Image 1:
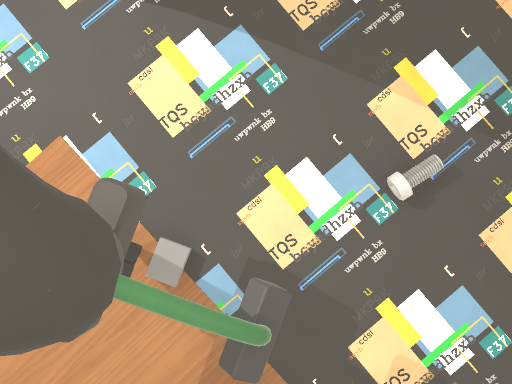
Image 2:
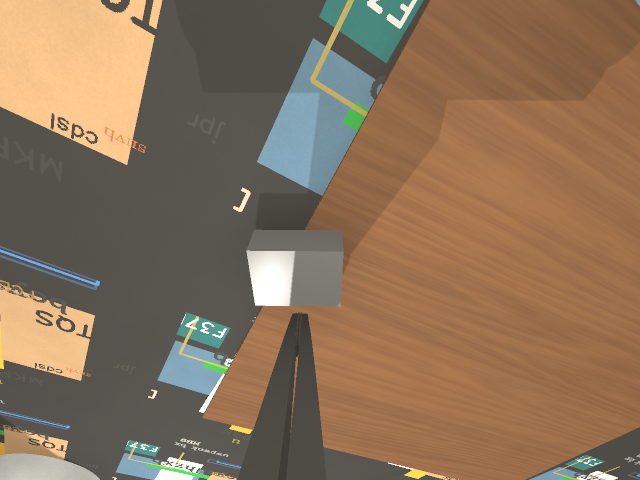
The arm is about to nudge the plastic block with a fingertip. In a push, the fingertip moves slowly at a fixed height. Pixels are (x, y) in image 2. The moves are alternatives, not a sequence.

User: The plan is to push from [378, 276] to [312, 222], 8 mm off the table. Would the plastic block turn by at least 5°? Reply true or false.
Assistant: true

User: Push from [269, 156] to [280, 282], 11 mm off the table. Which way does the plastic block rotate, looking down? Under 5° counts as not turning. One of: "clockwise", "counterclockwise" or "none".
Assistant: counterclockwise

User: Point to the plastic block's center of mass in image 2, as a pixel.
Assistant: [297, 268]
